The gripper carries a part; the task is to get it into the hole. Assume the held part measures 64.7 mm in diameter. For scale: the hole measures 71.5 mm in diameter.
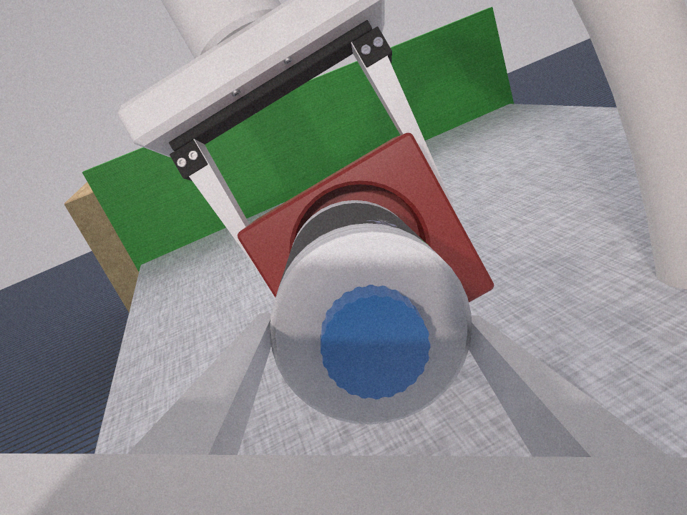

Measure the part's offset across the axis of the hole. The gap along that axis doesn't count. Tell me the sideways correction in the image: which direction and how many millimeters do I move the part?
Right, 3.7 mm
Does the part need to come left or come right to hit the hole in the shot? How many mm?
Right, 3.7 mm
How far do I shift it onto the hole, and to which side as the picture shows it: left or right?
3.7 mm to the right
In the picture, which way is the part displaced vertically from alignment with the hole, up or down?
Down
